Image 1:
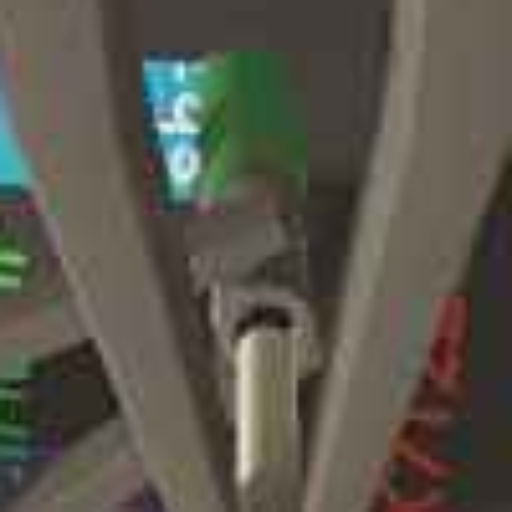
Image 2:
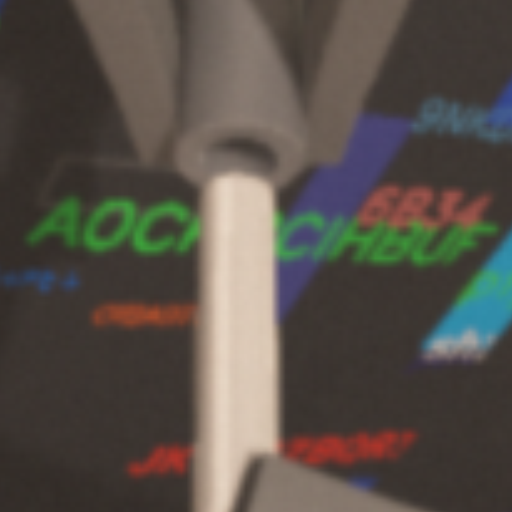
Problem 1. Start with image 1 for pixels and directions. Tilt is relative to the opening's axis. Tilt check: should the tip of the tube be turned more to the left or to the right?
left
